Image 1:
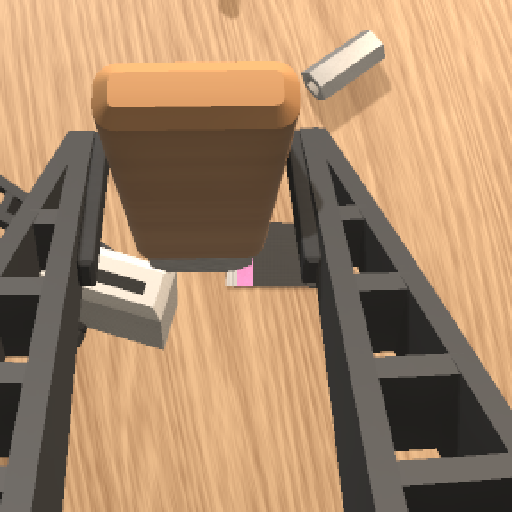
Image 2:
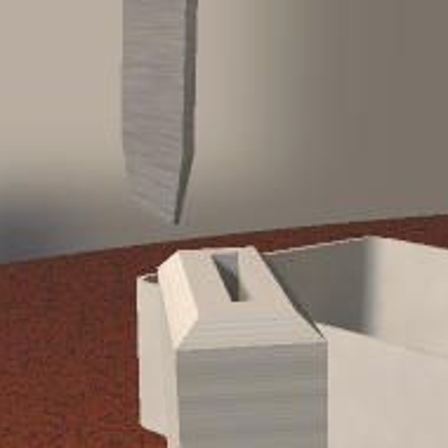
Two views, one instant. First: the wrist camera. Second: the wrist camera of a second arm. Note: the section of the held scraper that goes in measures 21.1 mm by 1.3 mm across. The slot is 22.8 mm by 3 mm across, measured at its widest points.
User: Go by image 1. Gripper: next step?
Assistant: Tilt the held scraper's back end 3° toward the top of the picture, pivoting on its leading end. Roll it 17° clockwise, as seen from its back end. Move the held scraper 0.023 m left. Then slide it straight in.

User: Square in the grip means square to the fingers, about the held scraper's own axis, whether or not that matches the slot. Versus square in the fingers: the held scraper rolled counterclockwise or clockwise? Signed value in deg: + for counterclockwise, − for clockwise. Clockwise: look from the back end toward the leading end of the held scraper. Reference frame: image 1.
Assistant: 0
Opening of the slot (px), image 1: x=95, y=274
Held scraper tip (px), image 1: x=200, y=270
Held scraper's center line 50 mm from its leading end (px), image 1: x=199, y=210
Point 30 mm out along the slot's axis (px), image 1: x=81, y=235
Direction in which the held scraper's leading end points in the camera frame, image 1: [-0.01, 0.29, 0.96]
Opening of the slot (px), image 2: x=235, y=274
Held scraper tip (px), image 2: x=154, y=215
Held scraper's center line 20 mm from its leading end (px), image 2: x=156, y=40
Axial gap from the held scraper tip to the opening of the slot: 0.003 m
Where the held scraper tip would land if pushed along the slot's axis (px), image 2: x=155, y=239
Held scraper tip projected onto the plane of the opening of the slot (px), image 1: x=200, y=273
